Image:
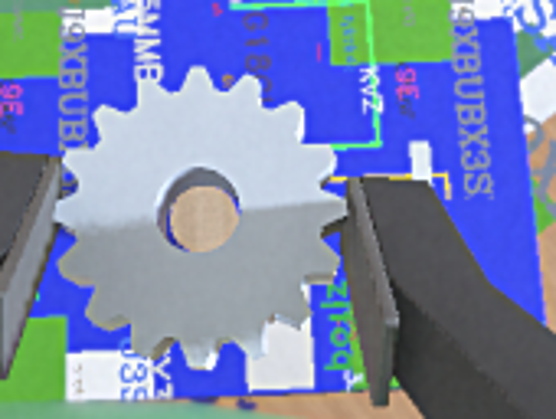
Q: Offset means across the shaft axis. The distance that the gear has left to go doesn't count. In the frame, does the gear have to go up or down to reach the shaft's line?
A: It has to go up in the frame.

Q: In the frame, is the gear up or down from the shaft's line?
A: It's down from the line in the frame.

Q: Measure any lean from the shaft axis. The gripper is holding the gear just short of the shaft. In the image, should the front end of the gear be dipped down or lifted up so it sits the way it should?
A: up

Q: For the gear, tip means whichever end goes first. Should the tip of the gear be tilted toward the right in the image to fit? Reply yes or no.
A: no

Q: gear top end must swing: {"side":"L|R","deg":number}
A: {"side":"R","deg":5}
